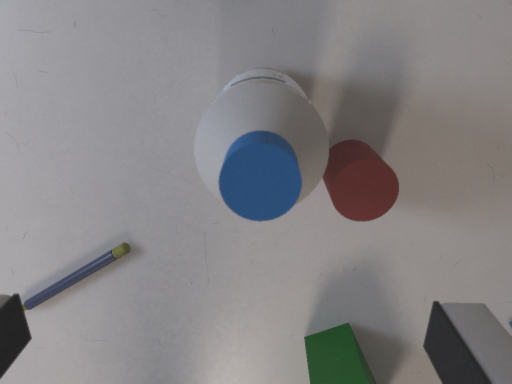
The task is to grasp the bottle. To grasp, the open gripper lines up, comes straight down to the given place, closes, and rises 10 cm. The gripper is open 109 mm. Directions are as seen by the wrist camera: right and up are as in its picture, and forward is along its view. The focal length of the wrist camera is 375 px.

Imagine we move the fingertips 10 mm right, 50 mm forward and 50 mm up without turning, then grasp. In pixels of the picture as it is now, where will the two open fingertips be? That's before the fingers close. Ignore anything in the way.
[126, 153] and [396, 156]

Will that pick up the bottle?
Yes.
